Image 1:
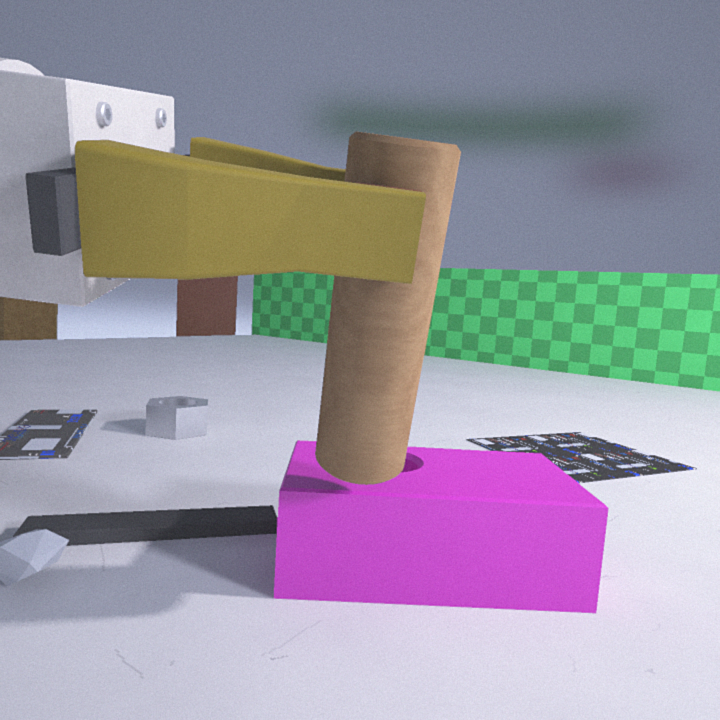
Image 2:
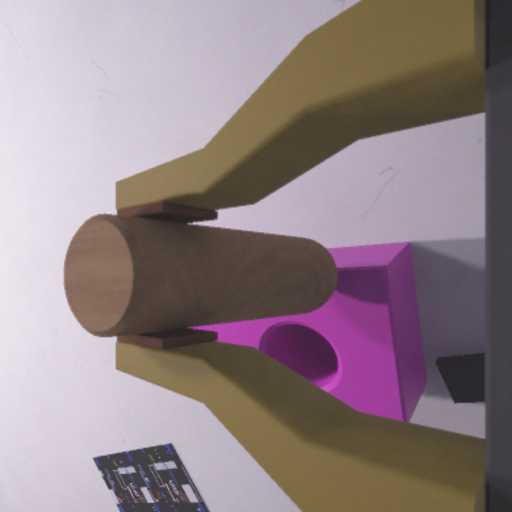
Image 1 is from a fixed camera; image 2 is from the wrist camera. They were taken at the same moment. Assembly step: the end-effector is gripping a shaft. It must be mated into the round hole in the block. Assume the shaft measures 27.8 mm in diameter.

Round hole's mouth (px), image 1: (380, 459)
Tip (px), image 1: (359, 460)
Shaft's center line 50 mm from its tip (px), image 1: (381, 307)
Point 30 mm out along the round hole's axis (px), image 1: (386, 381)
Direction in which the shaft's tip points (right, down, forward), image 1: [-0.12, 0.92, 0.38]
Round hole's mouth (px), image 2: (297, 358)
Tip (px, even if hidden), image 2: (297, 275)
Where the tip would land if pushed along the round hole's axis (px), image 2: (308, 268)
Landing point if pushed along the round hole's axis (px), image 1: (357, 492)

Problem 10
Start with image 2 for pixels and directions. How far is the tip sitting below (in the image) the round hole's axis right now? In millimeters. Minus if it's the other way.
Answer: -39

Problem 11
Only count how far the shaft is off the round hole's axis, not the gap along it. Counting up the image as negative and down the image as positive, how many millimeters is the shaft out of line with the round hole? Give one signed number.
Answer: -39 mm

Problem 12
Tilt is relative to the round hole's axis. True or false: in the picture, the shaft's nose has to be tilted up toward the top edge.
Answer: True

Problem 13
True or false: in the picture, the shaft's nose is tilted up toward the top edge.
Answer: False

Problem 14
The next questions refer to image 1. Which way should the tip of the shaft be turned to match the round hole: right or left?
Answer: Right

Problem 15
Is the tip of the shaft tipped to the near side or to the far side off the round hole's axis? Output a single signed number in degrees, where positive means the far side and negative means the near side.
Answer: 16.1

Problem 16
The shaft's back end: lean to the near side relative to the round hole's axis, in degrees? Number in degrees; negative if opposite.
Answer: 16.1

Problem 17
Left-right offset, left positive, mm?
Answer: 7 mm

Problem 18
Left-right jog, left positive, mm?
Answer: -7 mm
